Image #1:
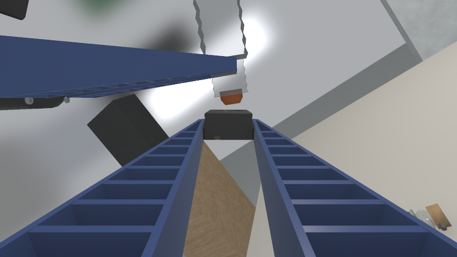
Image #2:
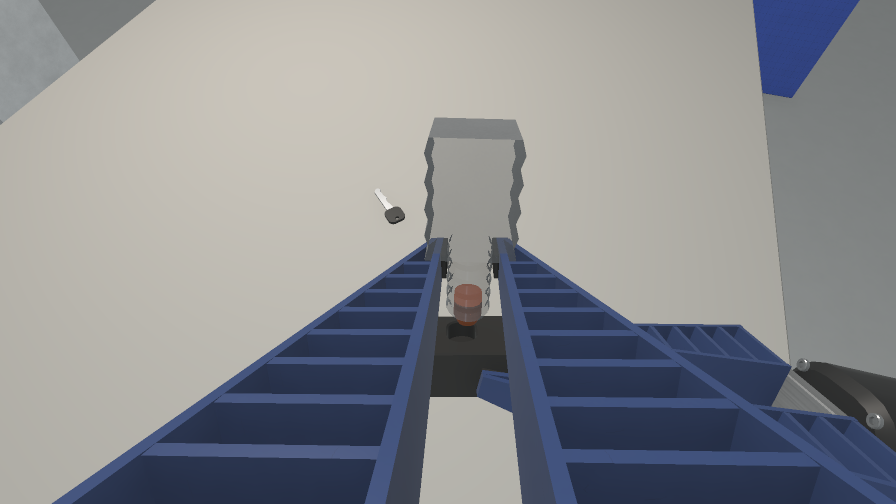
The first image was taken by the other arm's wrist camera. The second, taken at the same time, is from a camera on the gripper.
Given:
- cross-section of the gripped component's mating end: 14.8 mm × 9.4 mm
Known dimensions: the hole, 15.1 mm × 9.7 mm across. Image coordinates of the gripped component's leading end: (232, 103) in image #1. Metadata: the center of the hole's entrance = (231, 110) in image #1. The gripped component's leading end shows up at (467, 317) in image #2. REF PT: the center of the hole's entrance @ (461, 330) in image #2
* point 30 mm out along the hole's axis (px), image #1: (231, 64)
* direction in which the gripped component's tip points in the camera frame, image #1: [0.15, 0.98, 0.15]
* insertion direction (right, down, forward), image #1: [0.00, 0.99, 0.12]
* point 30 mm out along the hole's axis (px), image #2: (460, 247)
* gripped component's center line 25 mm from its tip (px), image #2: (469, 252)
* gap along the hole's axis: 5 mm
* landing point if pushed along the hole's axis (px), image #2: (467, 329)
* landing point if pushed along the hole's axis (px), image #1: (232, 110)
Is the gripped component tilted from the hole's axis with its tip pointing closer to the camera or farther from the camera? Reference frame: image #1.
farther
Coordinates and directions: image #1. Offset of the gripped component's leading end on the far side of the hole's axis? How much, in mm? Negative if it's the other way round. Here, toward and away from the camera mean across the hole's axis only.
-2
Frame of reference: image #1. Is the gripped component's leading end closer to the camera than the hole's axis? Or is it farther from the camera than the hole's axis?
closer
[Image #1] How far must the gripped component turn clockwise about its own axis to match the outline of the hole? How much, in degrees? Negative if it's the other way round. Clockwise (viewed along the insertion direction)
-2
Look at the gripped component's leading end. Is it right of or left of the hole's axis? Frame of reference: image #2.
right
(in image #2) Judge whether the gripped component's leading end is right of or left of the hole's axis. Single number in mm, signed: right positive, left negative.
2
